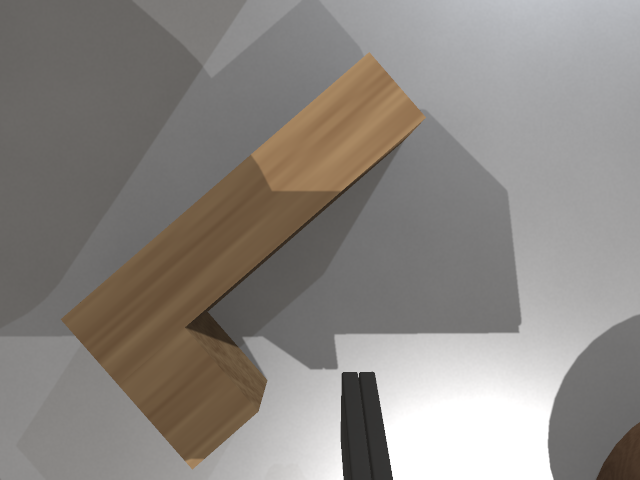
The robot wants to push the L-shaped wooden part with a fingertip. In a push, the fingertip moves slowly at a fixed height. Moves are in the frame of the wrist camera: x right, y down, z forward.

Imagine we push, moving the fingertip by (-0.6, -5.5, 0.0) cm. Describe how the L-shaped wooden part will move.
It slides, and turns counterclockwise by about 20° (seen from above).
